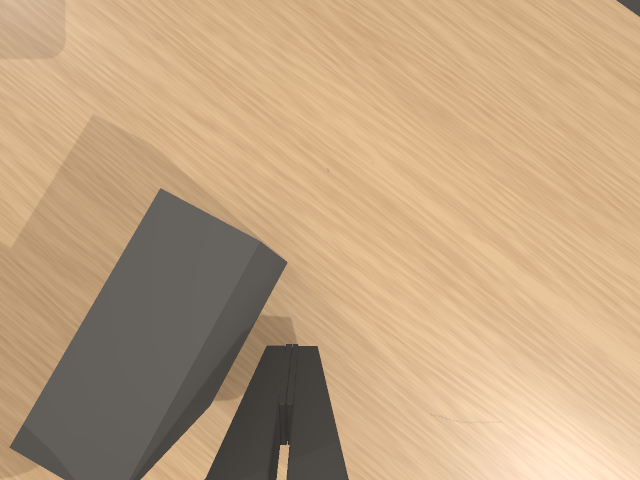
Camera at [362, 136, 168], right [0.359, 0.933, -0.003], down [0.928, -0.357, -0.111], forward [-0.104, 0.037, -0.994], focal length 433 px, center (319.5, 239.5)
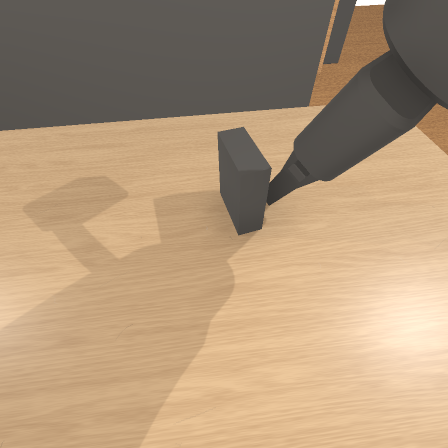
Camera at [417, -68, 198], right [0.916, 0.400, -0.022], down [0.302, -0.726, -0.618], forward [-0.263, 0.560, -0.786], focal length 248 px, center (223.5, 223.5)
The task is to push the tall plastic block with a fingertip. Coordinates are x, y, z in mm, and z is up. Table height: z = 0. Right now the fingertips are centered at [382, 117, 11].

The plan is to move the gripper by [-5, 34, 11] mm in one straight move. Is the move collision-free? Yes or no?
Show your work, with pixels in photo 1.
Path of the gripper's tip: [292, 362] to [381, 315]
Height above the table: 11 mm to 22 mm
Nothing is in the way.
Answer: Yes

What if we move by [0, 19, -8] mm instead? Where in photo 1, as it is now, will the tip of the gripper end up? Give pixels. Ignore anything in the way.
[342, 339]
